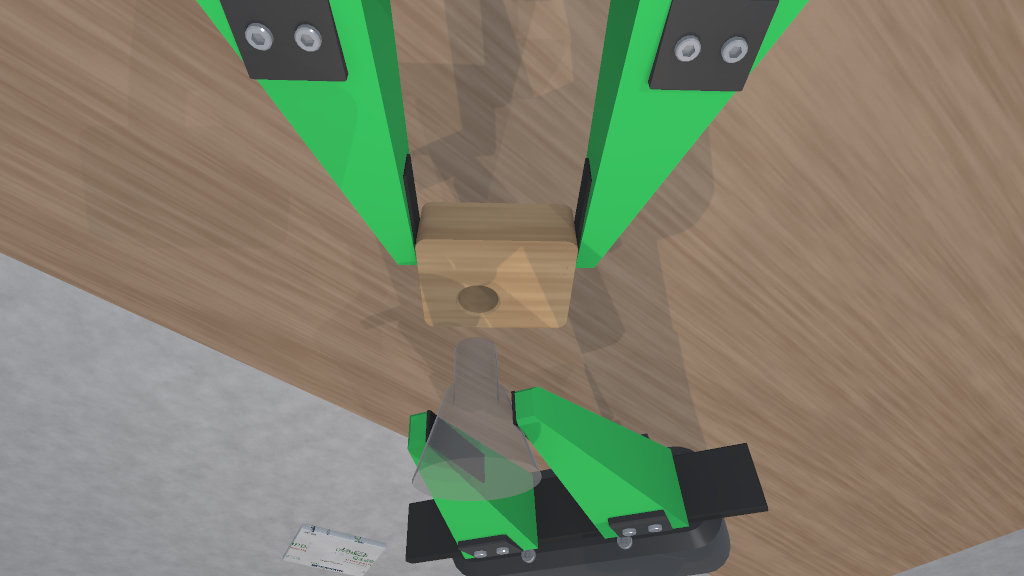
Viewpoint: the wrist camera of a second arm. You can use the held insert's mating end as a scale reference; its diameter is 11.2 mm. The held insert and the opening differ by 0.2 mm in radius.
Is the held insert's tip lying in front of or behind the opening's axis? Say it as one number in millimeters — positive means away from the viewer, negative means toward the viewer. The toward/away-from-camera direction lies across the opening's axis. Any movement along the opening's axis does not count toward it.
0.1
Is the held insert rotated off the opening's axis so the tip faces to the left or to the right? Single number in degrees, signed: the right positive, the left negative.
-3
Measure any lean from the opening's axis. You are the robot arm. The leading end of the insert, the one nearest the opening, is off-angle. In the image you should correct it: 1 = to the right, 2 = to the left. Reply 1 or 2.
1
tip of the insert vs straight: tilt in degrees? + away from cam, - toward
-6°
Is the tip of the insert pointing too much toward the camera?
Yes
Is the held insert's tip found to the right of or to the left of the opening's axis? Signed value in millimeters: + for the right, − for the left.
-0.1
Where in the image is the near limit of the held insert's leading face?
(476, 337)
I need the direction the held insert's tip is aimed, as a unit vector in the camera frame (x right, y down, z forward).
[-0.05, -0.79, 0.62]
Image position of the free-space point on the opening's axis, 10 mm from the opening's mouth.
(477, 327)
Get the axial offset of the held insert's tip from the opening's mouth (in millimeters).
17.0 mm
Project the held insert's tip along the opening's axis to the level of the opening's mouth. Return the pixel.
(477, 301)
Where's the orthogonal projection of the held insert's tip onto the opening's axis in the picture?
(476, 347)
